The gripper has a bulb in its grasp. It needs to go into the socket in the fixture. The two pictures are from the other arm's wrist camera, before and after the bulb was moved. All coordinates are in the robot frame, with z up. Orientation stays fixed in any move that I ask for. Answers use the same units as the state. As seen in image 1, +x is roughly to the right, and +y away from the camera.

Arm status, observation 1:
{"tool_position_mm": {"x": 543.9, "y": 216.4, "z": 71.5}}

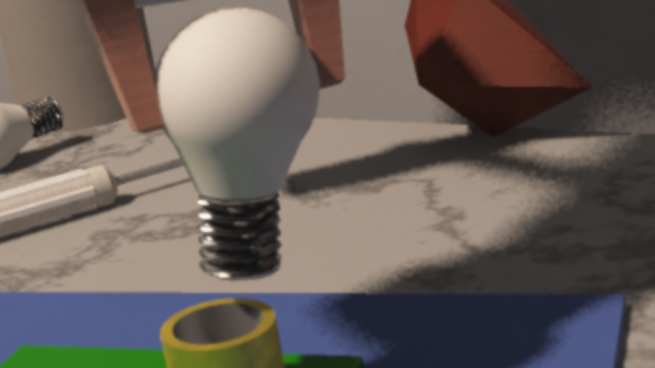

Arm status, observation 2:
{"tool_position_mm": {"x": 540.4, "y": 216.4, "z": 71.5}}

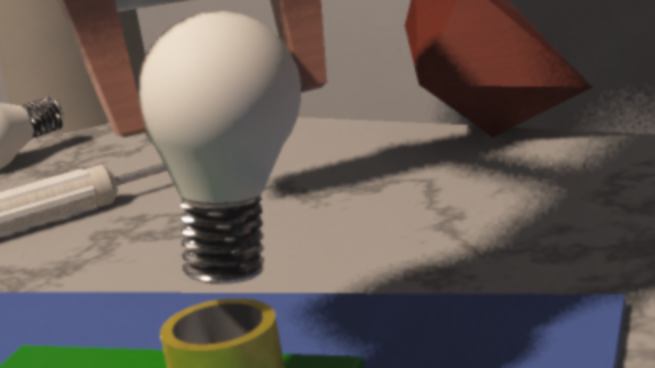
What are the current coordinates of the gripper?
{"x": 540.4, "y": 216.4, "z": 71.5}
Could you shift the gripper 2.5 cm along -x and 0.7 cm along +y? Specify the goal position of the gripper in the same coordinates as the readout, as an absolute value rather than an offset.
{"x": 515.4, "y": 223.4, "z": 71.5}
